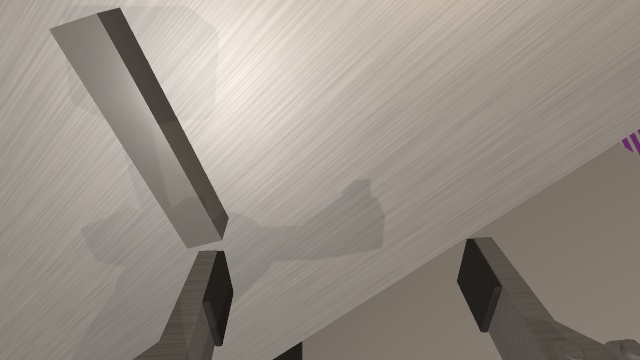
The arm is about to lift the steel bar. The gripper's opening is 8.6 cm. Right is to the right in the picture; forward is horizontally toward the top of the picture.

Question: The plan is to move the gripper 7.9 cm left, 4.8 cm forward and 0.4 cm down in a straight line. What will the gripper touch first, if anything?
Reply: Nothing
